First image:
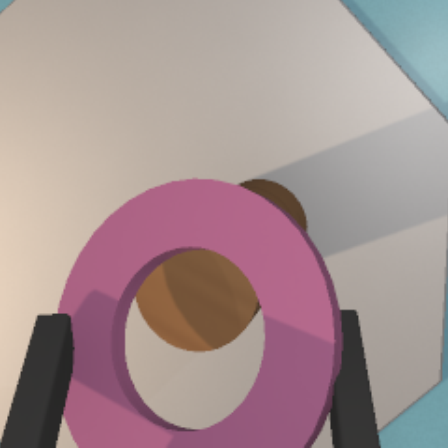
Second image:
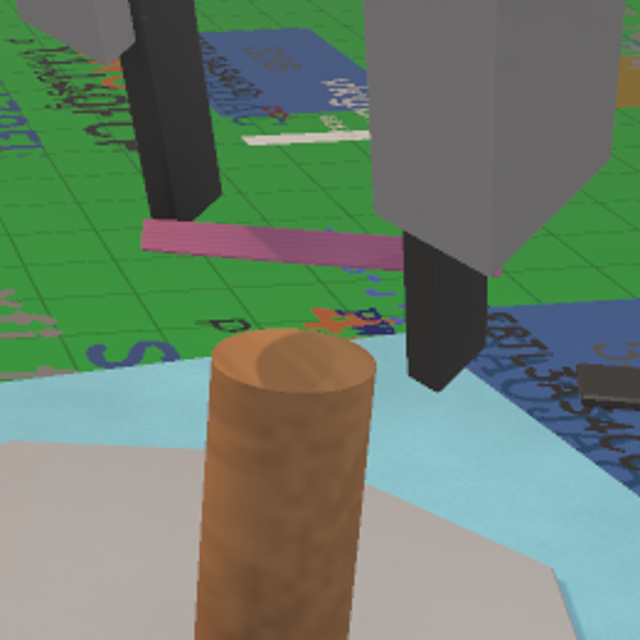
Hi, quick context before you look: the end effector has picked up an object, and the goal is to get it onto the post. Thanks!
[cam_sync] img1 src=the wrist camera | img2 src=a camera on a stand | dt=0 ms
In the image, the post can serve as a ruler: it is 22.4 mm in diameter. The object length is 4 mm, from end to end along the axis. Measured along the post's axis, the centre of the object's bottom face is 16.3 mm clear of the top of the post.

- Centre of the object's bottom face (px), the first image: (197, 336)
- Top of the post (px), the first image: (195, 284)
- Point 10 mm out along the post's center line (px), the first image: (177, 299)
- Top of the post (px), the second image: (293, 359)
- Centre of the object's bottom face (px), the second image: (317, 263)
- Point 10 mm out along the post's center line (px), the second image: (298, 291)
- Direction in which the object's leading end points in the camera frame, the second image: [-0.07, 0.99, 0.12]
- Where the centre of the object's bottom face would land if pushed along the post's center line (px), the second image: (307, 377)
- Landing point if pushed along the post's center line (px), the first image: (223, 307)

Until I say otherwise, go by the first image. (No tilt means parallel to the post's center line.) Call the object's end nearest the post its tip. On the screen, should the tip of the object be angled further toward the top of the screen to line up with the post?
Yes

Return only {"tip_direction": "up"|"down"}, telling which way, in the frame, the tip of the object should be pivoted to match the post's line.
{"tip_direction": "up"}

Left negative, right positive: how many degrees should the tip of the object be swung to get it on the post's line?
-10.7°

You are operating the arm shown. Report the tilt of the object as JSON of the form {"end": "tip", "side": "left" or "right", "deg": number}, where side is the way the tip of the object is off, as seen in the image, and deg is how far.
{"end": "tip", "side": "right", "deg": 10.7}

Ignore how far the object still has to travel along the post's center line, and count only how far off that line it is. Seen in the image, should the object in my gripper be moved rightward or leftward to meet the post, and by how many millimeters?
Leftward, 5 mm

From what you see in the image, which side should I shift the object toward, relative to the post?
The left

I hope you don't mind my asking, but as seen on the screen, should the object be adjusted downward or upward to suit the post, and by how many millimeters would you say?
Upward, 3 mm
